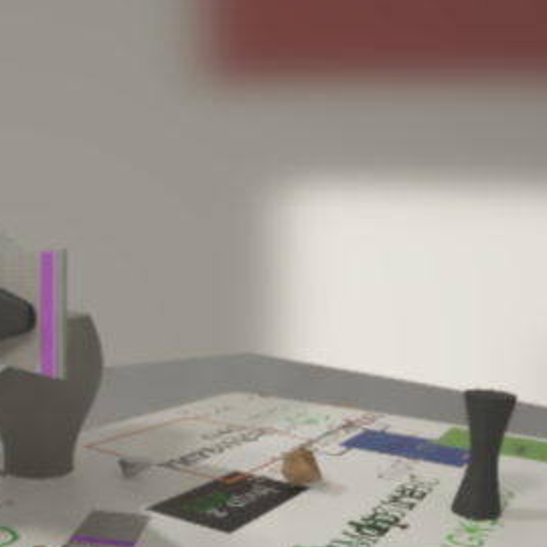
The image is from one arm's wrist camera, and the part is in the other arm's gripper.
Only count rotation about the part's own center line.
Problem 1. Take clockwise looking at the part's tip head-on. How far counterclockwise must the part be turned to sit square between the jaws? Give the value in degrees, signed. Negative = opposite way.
2
